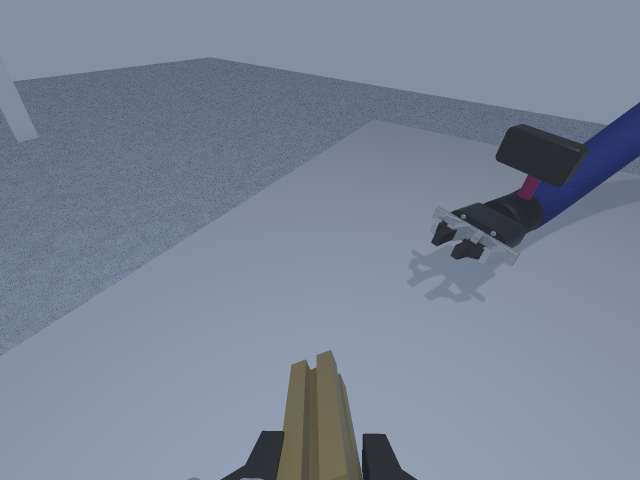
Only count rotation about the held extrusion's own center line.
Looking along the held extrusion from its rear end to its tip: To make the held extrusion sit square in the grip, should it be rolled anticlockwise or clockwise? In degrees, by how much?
Clockwise, 22 degrees
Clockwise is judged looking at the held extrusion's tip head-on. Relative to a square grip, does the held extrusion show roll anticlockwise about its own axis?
No
